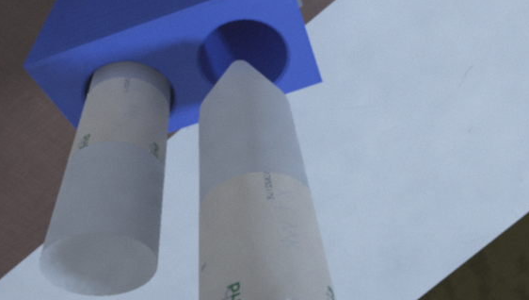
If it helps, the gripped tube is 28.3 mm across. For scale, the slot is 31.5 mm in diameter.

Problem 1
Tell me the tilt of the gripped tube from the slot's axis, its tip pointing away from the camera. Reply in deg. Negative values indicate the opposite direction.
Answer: 0
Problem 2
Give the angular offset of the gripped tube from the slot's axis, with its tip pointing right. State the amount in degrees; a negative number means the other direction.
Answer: 0
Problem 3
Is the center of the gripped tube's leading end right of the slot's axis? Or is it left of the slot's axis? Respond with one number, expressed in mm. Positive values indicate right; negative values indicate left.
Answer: -1.9
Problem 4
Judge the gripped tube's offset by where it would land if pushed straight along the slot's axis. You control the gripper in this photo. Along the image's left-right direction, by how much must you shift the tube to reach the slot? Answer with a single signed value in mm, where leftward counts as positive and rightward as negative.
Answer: -1.9 mm
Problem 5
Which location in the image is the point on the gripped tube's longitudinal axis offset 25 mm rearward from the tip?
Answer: (245, 114)
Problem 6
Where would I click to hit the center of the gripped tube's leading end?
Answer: (239, 68)
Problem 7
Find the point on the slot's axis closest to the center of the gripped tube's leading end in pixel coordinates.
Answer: (245, 67)
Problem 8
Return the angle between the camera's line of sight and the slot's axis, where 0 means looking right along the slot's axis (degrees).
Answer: 34
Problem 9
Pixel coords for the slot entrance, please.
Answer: (244, 60)
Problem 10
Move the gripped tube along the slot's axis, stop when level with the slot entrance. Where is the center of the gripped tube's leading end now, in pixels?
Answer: (239, 61)
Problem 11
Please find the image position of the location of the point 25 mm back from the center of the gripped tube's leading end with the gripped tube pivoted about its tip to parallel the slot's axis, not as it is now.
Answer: (245, 114)
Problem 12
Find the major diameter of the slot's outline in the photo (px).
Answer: 88
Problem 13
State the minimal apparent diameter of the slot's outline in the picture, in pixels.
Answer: 73
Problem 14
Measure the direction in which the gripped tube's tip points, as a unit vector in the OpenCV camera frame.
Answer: [-0.14, -0.63, 0.77]
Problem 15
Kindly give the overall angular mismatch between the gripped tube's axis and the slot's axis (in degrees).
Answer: 0
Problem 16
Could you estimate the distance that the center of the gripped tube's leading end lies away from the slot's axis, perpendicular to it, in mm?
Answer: 1.9
